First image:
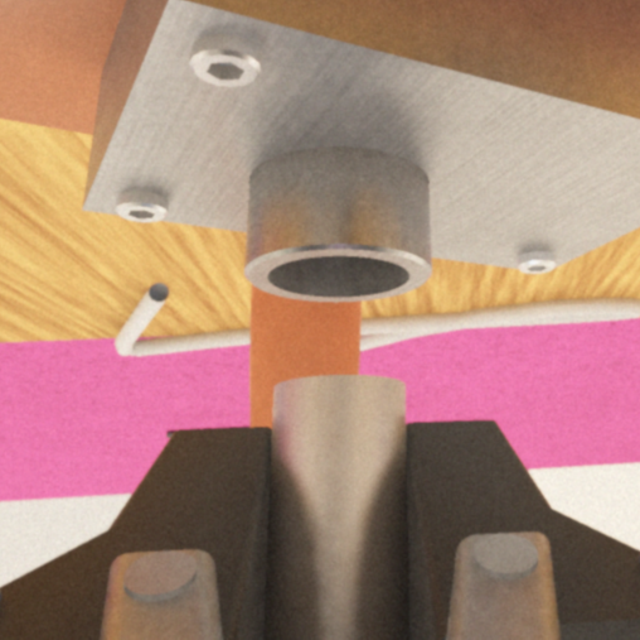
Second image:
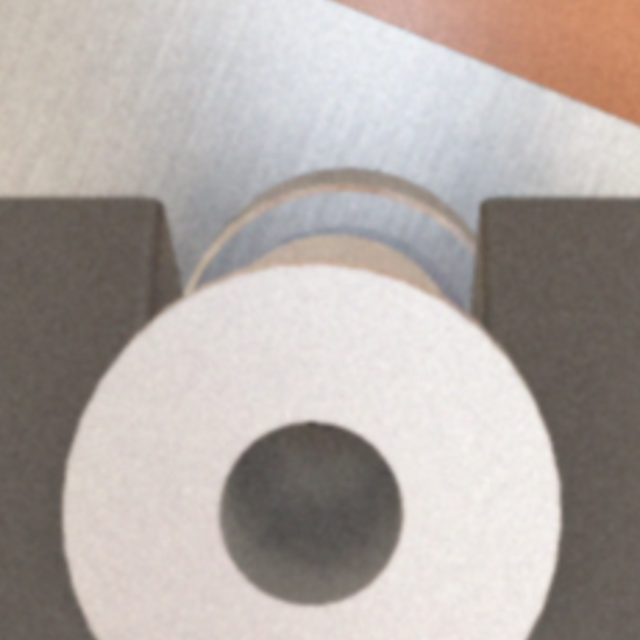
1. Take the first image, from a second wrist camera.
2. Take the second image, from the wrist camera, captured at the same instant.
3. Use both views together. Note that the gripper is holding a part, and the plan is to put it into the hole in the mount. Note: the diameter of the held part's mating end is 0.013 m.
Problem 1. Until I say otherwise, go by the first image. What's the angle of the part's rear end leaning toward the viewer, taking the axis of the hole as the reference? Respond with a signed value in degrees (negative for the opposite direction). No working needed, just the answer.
0
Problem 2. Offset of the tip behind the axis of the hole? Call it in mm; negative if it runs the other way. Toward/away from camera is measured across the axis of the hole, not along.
1.6
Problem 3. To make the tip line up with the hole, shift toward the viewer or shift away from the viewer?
toward
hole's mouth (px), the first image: [339, 278]
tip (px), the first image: [340, 386]
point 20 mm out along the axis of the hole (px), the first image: [337, 482]
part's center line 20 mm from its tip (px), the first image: [337, 610]
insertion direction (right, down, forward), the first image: [-0.05, -0.92, 0.39]
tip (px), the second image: [333, 364]
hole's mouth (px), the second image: [343, 355]
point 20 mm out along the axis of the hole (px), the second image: [332, 440]
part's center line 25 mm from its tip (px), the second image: [313, 498]
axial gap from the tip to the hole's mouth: 10.8 mm
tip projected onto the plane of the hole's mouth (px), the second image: [339, 326]
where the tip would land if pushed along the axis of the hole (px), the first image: [341, 282]
